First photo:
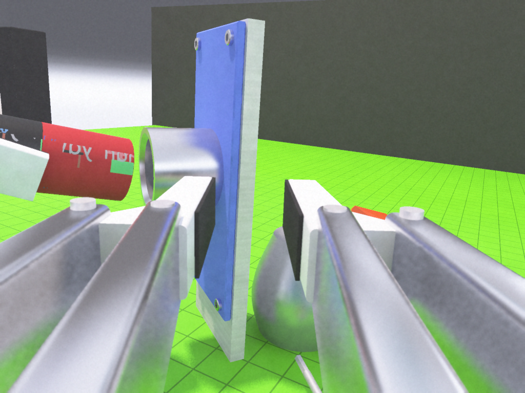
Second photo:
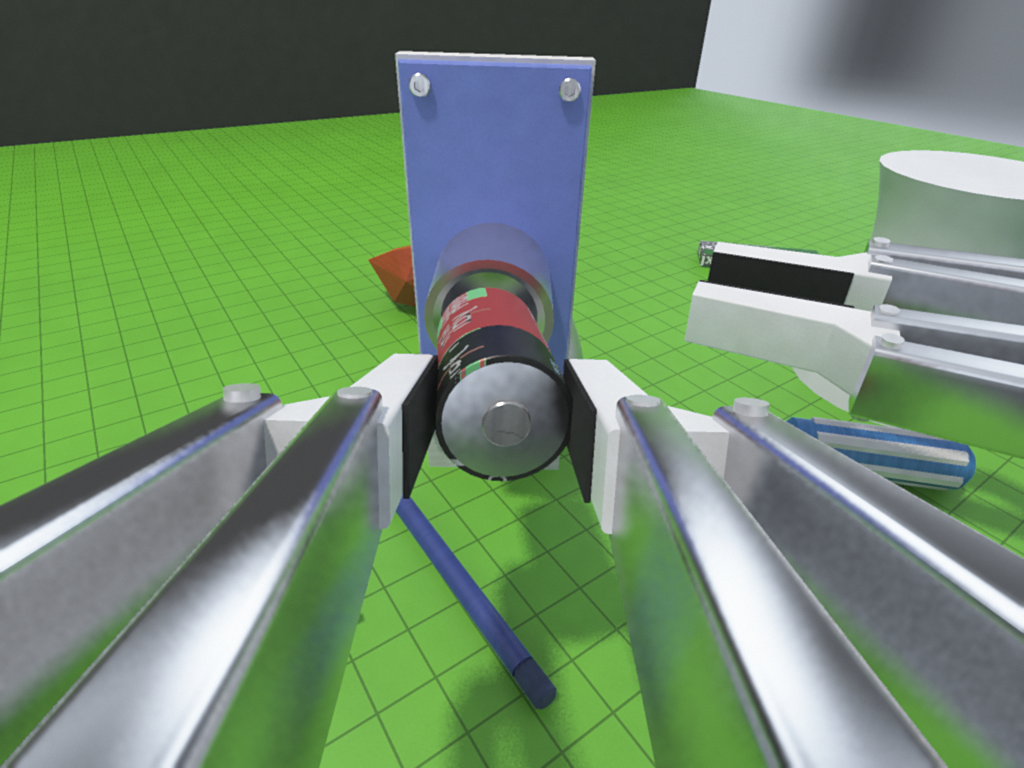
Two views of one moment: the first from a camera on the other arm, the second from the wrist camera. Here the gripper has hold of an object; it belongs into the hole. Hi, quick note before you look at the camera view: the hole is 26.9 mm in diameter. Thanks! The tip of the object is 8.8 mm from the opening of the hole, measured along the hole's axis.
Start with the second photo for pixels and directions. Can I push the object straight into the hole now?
Not yet. Tilt the object's rear end 6° to the left and 12° away from the viewer, pivoting on its tip. Then push it straight in.
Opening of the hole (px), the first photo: (146, 170)
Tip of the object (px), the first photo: (124, 169)
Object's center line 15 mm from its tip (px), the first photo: (85, 164)
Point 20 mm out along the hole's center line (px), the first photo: (94, 171)
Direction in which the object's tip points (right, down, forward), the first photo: [0.81, 0.11, 0.58]
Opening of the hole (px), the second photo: (489, 320)
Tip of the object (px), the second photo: (487, 335)
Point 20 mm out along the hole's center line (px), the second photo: (485, 359)
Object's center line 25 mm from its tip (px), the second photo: (495, 371)
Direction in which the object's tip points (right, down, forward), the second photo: [-0.12, -0.39, 0.91]
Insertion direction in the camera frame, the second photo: [0.01, -0.57, 0.82]
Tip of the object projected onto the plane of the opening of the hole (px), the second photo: (489, 319)
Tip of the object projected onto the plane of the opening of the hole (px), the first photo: (146, 169)

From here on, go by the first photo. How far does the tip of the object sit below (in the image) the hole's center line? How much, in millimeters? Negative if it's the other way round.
-0.3
